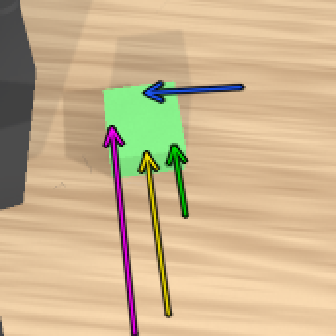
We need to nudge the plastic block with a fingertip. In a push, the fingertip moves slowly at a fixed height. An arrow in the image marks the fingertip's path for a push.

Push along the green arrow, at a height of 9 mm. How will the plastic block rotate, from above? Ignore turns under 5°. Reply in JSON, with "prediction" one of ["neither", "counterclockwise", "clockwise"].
{"prediction": "counterclockwise"}
